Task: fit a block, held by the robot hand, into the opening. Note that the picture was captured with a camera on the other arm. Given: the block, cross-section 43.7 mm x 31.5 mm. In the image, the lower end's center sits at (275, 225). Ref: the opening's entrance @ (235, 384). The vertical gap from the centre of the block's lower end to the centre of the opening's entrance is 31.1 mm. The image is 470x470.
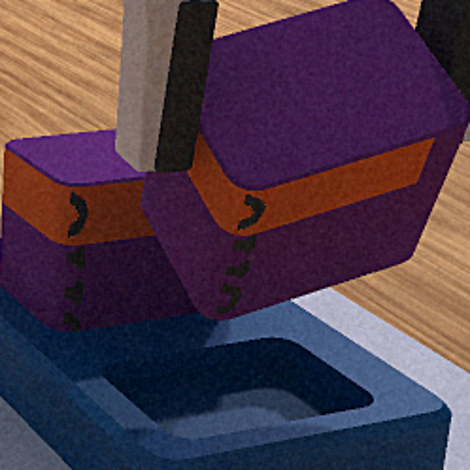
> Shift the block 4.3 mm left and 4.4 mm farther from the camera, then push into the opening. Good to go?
Not yet. That move goes the wrong way. Swing the block's top 6 degrees left and 34 degrees farther from the camera, pivoting on its lower end. Twist it 2 degrees counterclockwise, as seen from its top. Move the block 4.3 mm left and 4.4 mm closer to the camera. Then guide it straight in.
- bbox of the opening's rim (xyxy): [90, 334, 385, 442]
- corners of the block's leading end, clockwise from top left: (136, 195), (338, 134), (419, 256), (207, 325)
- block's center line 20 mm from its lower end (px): (295, 159)
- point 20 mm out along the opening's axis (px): (245, 287)
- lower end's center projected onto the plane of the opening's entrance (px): (259, 377)
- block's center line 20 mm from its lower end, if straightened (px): (287, 121)
